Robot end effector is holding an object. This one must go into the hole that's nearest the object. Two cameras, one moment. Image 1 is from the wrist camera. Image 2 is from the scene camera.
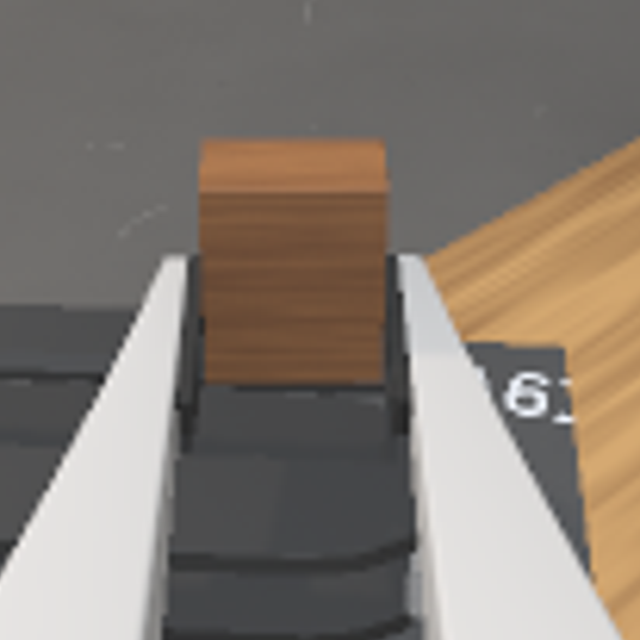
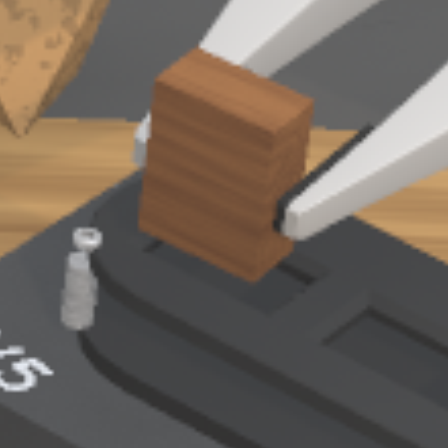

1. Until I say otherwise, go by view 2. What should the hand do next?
Swing the object's back end 2 degrees away from the camera, pivoting on its bottom. Roll it 3 degrees clockwise, as seen from its back end. Shift the object 2.6 mm right and 3.7 mm away from the camera. Then push it straight in.
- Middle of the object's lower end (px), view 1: (293, 355)
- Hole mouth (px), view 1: (288, 409)
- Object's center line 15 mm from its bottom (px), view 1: (293, 256)
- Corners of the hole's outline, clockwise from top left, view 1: (199, 368), (385, 374), (384, 452), (187, 445)
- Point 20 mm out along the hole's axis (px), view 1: (288, 283)
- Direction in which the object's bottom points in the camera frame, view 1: [0.02, 0.85, 0.53]
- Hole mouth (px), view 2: (230, 255)
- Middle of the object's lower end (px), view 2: (215, 239)
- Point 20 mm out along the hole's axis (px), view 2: (247, 147)
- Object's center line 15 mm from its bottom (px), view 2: (225, 159)
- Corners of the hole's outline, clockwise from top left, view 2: (141, 241), (194, 206), (318, 270), (266, 307)
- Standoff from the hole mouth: 5.0 mm
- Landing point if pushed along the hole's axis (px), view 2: (211, 266)
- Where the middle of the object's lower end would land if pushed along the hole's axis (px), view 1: (293, 384)
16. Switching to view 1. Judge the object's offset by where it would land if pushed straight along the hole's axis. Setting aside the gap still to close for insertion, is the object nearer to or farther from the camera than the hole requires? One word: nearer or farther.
farther
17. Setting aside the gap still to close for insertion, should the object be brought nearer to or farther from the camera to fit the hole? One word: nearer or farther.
nearer
